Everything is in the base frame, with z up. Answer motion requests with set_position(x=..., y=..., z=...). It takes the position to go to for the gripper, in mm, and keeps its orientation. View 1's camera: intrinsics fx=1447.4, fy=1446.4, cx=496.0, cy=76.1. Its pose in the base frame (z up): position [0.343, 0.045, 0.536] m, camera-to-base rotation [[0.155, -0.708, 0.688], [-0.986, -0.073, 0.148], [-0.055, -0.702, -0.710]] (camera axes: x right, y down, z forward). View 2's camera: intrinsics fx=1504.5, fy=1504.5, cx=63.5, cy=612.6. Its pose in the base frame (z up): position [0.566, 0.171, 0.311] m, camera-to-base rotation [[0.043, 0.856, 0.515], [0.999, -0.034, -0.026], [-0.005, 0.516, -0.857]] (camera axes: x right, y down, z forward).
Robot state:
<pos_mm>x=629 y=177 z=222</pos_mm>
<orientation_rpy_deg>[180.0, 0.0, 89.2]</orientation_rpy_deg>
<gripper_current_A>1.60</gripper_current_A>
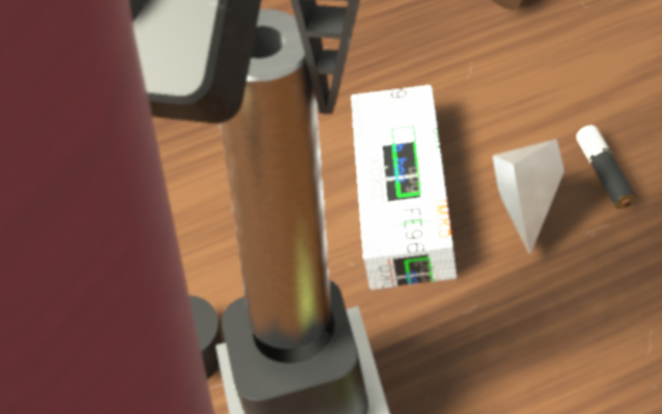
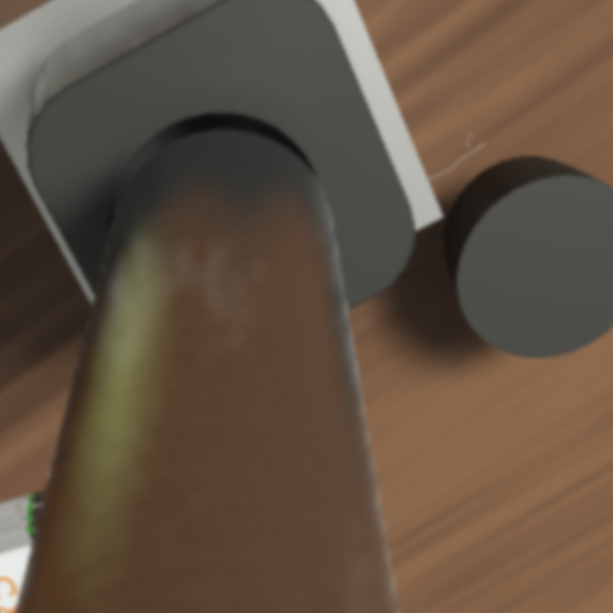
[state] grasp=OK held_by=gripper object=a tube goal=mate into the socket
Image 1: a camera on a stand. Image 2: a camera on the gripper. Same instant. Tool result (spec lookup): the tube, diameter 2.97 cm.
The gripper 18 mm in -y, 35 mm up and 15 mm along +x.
set_position(x=644, y=159, z=257)
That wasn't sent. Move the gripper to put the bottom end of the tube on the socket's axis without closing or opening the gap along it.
set_position(x=629, y=177, z=222)
